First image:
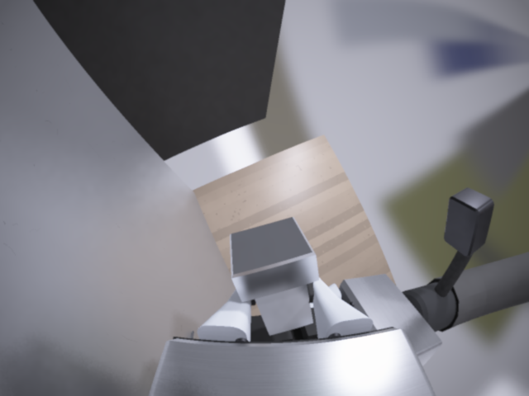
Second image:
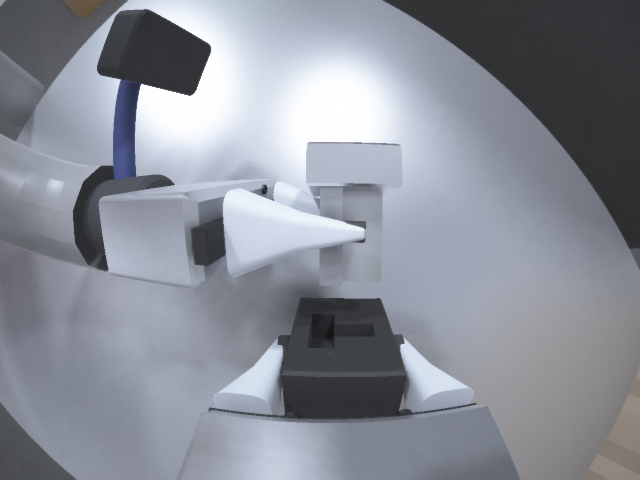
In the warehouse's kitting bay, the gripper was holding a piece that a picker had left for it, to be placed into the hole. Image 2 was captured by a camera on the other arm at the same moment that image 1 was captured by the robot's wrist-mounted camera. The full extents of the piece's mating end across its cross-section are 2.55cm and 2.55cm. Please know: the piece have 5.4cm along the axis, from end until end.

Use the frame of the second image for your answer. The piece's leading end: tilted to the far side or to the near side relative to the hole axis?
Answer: Near side

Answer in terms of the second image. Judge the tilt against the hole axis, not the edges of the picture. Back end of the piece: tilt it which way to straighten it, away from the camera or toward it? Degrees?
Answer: Toward the camera, 12°

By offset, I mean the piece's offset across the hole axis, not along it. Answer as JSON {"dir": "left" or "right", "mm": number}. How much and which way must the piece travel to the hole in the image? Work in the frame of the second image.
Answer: {"dir": "left", "mm": 3}

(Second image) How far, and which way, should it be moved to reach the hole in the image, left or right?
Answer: 3 mm left

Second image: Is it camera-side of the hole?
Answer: No.

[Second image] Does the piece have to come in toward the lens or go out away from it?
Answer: in

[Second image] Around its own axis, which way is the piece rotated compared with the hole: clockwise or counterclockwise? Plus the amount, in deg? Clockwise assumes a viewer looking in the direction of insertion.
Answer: 0°
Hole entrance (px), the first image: (299, 333)
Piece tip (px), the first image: (286, 313)
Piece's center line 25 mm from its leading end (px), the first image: (278, 285)
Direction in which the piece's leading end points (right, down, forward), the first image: [0.23, 0.89, 0.39]
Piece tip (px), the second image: (350, 279)
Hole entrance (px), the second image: (341, 329)
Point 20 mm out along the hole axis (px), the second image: (343, 287)
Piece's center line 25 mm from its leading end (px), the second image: (351, 221)
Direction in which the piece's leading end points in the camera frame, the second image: [-0.01, 1.00, 0.04]
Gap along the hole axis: 20 mm
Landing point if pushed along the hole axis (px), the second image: (348, 319)
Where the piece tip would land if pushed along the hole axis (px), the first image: (285, 332)

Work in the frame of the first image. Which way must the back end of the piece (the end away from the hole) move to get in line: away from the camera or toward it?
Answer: Away from the camera
